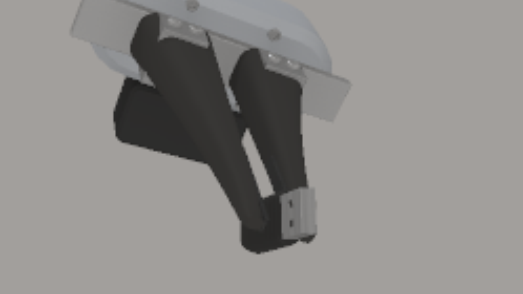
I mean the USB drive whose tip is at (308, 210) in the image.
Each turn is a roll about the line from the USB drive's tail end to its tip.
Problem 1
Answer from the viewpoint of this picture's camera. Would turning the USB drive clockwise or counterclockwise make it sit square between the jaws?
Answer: clockwise
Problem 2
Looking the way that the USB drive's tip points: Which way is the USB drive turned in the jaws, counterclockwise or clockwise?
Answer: clockwise
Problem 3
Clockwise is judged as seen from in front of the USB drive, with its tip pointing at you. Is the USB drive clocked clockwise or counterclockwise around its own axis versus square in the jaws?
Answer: counterclockwise
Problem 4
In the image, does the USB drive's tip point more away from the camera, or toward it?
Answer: toward
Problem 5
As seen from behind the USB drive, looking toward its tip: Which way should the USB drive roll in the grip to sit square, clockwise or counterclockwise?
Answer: counterclockwise
